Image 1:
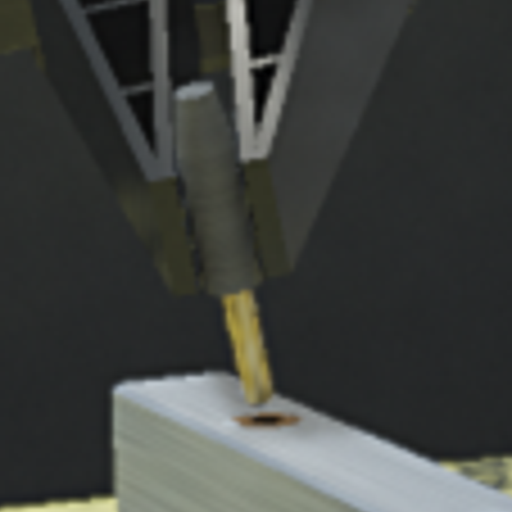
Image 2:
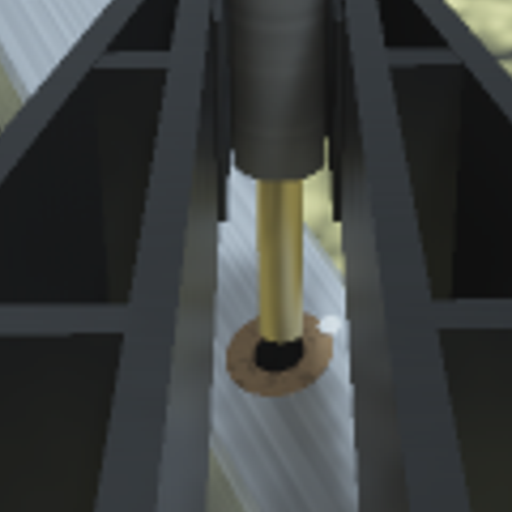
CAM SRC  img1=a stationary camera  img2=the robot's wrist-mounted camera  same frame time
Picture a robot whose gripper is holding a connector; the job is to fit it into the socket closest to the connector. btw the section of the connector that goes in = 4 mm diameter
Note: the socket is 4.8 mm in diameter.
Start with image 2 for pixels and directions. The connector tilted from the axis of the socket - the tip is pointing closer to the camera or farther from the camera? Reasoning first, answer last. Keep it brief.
If it were straight, the connector would be seen about 42° from end-on
It's seen about 54° from end-on
Its back end leans 54 - 42 = 12° farther from the camera, so its tip points closer to the camera
=> closer
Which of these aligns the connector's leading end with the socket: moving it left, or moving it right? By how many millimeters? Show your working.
Tip at [281, 334], socket at [279, 352]
Gap along the axis ≈ 2.7 mm
Pushed straight in, it lands at [286, 353]
Its miss has a component of 6.6 px right
Scale that way ≈ 11.14 px/mm
Offset = 6.6 / 11.14 = 0.6 mm
=> left, 0.6 mm
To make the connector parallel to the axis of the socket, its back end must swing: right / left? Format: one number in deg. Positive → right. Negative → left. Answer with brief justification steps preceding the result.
Tip at [281, 334]
30 mm back along its center line: [278, 27]
If it were straight, that would be at [209, 80]
The difference has a component of 82.5 px right
At about 12.83 px/mm, that's 82.5 / 12.83 = 6.4 mm
Its back end leans asin(6.4 / 30) = 12° that way, so its tip points left
=> -12
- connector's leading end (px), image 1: [260, 401]
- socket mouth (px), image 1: [265, 420]
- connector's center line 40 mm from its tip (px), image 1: [202, 131]
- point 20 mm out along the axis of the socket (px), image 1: [262, 276]
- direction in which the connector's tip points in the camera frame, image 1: [0.22, 0.80, 0.56]
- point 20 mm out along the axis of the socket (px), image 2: [234, 196]
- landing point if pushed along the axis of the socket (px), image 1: [260, 420]
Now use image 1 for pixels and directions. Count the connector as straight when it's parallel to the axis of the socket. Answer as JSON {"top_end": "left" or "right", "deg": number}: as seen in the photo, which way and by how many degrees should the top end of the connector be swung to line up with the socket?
{"top_end": "right", "deg": 10}
